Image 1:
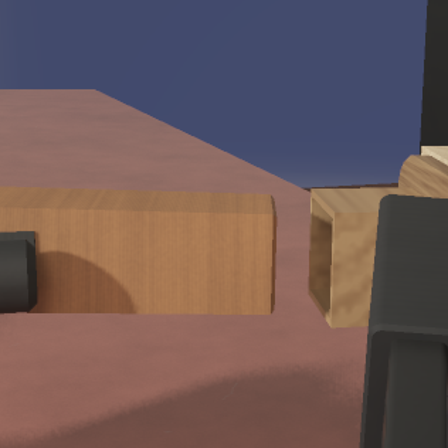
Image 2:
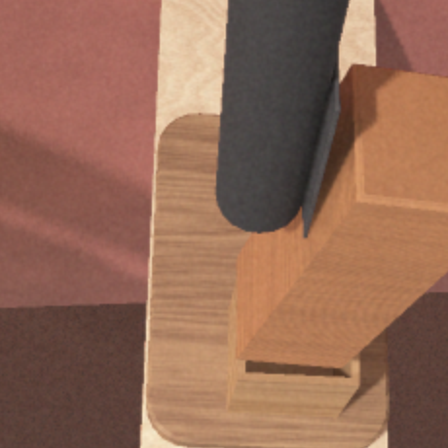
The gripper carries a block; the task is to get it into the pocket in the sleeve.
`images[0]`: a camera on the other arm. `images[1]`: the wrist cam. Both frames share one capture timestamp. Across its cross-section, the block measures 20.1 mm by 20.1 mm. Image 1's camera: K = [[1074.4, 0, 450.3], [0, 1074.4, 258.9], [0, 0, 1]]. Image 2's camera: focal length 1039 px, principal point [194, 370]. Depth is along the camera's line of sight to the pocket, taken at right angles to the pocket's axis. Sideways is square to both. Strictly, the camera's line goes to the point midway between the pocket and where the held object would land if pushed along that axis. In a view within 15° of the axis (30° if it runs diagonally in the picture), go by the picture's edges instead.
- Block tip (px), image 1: [274, 252]
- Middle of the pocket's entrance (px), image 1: [320, 255]
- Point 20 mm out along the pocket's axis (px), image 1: [223, 258]
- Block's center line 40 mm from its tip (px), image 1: [67, 248]
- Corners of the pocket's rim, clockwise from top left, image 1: [312, 196], [332, 218], [329, 318], [309, 289]
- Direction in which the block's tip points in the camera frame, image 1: [0.98, 0.02, 0.20]
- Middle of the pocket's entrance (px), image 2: [298, 325]
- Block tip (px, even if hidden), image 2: [287, 314]
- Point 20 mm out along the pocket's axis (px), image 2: [316, 285]
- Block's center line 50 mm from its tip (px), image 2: [386, 192]
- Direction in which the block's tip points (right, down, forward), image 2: [-0.20, 0.30, 0.93]
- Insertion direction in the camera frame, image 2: [-0.06, 0.32, 0.95]
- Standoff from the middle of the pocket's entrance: 10.3 mm
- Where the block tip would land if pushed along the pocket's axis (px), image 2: [279, 333]
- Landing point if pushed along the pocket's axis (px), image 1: [324, 251]
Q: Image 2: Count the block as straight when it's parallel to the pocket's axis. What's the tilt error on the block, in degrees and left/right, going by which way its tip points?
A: 7° left
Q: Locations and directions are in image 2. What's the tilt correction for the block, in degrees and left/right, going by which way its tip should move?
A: 7° right
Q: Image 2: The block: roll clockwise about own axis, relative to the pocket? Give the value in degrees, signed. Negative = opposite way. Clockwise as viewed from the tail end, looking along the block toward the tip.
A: -1
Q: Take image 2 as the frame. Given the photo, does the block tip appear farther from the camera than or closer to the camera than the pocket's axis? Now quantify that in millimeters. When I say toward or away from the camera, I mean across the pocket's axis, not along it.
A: Closer, 3.2 mm
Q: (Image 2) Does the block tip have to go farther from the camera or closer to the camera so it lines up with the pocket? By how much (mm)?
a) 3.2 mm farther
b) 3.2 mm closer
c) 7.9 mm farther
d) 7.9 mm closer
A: a
